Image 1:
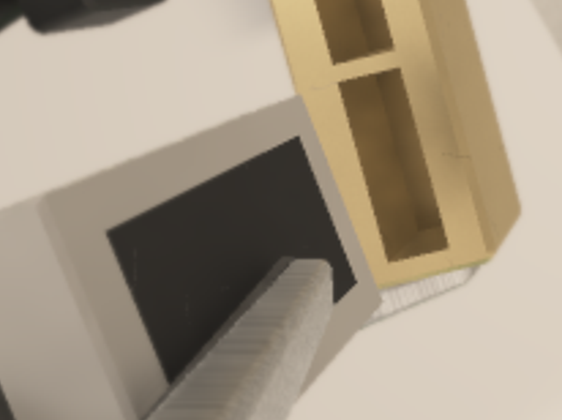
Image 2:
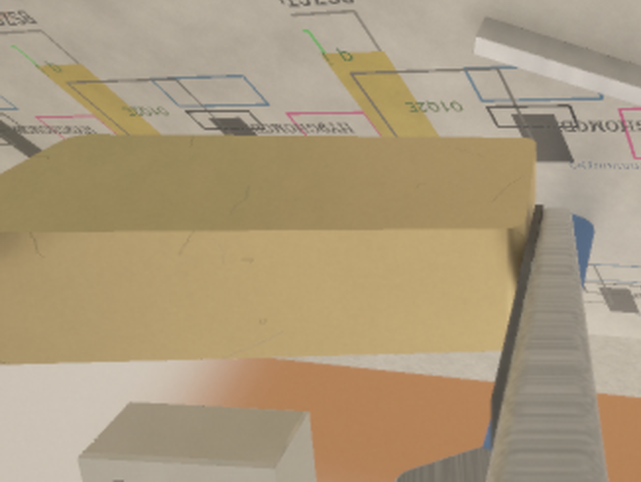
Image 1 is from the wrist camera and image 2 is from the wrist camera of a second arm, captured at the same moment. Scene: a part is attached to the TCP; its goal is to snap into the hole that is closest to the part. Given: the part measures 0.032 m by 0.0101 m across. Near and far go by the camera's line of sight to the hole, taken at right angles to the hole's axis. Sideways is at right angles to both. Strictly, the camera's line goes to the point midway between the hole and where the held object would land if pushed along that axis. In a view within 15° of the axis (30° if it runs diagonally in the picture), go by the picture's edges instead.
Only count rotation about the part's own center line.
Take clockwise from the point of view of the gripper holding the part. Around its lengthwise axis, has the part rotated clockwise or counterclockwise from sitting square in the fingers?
Counterclockwise
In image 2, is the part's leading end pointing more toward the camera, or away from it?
Toward
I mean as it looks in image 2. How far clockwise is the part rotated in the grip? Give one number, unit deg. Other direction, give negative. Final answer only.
+21
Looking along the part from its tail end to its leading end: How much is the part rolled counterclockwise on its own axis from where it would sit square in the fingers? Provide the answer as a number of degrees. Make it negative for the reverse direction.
+21
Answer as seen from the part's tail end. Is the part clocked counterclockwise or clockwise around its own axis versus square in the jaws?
Counterclockwise
